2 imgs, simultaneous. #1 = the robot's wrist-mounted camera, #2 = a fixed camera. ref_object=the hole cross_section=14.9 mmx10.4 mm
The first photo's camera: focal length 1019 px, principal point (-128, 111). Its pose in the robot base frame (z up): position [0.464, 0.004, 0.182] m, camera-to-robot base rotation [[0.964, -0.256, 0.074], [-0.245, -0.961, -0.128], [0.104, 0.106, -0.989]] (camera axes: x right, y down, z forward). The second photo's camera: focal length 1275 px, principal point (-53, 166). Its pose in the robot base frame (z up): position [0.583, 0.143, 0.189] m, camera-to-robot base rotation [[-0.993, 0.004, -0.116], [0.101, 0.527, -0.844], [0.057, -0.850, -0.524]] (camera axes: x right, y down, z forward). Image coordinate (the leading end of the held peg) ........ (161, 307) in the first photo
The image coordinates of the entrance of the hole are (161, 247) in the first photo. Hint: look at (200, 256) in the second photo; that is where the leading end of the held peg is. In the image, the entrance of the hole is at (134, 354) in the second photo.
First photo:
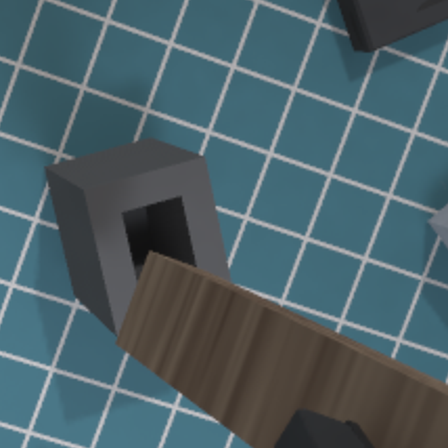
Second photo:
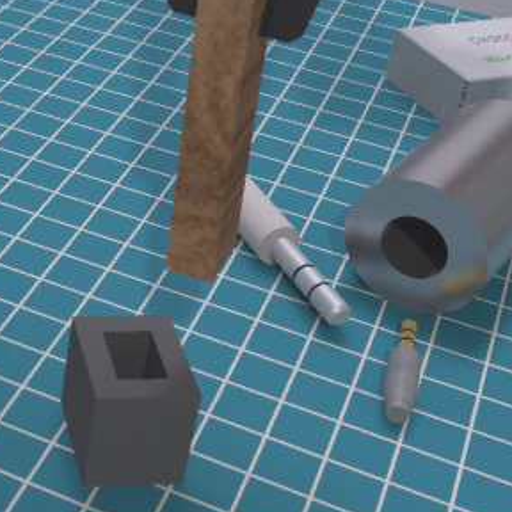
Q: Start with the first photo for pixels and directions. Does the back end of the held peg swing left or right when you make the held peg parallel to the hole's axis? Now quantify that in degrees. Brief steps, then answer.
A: Tip at (161, 307)
30 mm back along its center line: (278, 377)
If it were straight, that would be at (265, 387)
The difference has a component of 13.3 px right
At about 8.62 px/mm, that's 13.3 / 8.62 = 1.5 mm
Its back end leans asin(1.5 / 30) = 3° that way, so its tip points left
Final answer: left, 3°

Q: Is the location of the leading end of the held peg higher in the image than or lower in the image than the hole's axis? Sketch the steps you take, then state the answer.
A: Tip at (161, 307), hole at (161, 247)
Gap along the axis ≈ 24.1 mm
Pushed straight in, it lands at (104, 263)
Its miss has a component of 14.7 px toward the bottom of the picture
Scale that way ≈ 6.01 px/mm
Offset = 14.7 / 6.01 = 2.4 mm
Final answer: lower

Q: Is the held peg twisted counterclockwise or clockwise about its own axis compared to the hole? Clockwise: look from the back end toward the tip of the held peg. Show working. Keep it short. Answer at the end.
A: Across its tip, its midline runs from (144, 353) to (178, 261)
Matched to the hole, that would run from (172, 353) to (150, 260)
So it's rolled about 35° clockwise
Final answer: clockwise

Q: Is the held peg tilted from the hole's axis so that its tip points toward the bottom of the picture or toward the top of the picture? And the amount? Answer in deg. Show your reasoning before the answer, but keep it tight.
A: Tip at (161, 307)
30 mm back along its center line: (278, 377)
If it were straight, that would be at (265, 387)
The difference has a component of 9.3 px toward the top of the picture
At about 8.77 px/mm, that's 9.3 / 8.77 = 1.1 mm
Its back end leans asin(1.1 / 30) = 2° that way, so its tip points toward the bottom of the picture
Final answer: down, 2°
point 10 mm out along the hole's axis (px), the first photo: (185, 262)
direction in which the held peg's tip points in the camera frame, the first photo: [-0.15, -0.07, 0.99]
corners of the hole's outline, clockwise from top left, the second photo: (102, 331), (151, 330), (168, 378), (117, 379)
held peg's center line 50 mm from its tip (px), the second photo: (233, 24)
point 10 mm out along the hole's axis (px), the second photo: (141, 315)
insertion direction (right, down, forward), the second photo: [-0.06, 0.85, 0.52]
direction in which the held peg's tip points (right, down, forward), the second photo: [0.00, 0.84, 0.55]
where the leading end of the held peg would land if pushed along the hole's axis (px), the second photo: (181, 353)

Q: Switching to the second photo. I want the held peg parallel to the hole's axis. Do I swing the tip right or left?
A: left

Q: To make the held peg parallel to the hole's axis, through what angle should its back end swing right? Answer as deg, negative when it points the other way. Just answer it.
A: +3
